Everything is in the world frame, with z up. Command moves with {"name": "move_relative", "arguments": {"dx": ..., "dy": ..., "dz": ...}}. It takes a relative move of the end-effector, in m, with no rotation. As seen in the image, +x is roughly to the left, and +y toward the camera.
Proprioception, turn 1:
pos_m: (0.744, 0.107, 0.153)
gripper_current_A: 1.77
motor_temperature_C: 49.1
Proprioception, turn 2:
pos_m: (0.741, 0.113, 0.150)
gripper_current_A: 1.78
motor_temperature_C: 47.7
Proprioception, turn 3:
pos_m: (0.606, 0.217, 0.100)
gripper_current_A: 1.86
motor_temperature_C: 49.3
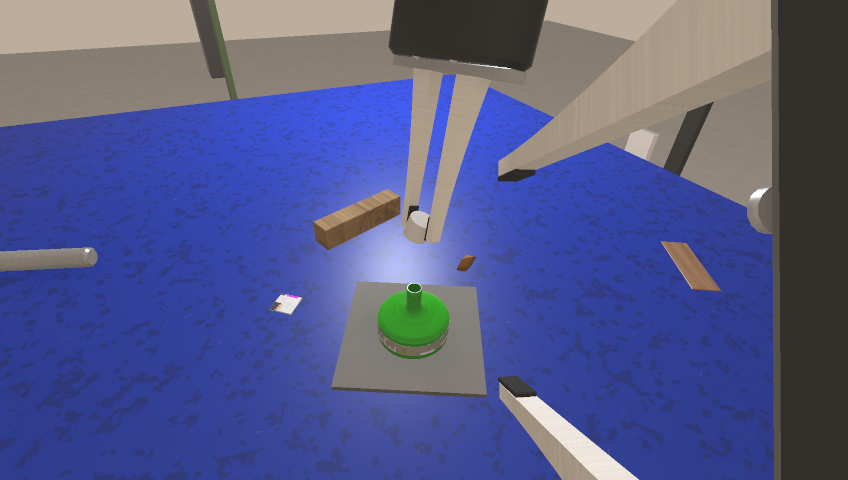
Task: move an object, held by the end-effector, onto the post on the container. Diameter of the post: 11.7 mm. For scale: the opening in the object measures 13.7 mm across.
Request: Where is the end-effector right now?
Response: (0.606, 0.217, 0.100)
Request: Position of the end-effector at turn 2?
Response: (0.741, 0.113, 0.150)
